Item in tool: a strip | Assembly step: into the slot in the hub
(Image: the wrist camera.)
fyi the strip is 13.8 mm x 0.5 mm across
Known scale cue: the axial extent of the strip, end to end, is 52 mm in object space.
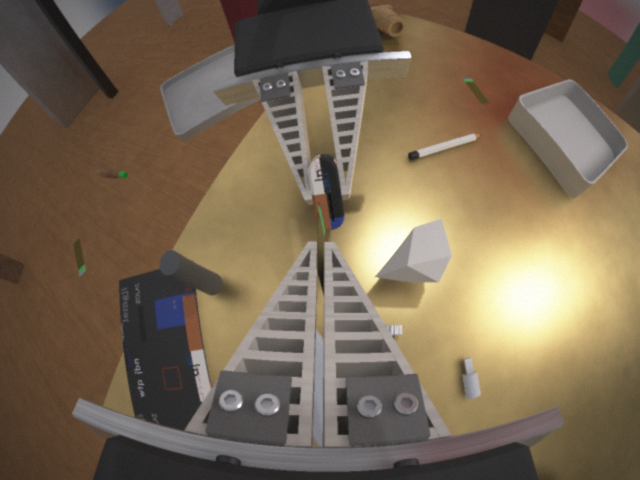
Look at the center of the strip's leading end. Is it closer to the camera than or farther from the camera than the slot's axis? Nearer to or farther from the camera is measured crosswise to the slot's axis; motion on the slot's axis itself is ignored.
farther

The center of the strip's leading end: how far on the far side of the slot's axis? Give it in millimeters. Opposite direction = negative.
3.3

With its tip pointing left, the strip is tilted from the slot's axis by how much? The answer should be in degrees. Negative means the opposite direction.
2.3

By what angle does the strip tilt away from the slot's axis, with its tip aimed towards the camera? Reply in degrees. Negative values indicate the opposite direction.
9.2

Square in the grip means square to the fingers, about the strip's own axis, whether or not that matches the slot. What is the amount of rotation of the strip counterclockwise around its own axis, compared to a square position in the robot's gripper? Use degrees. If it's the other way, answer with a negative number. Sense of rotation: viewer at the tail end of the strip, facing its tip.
12.1

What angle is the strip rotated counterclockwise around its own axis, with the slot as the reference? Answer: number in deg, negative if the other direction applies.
2.2

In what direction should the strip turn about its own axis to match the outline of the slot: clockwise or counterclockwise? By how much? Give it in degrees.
clockwise, 2.2°
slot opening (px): [331, 207]
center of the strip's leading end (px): [321, 214]
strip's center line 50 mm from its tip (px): [320, 278]
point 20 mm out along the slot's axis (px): [330, 221]
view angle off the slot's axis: 17.3°
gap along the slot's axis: 1.3 mm
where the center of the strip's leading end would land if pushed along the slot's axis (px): [321, 213]
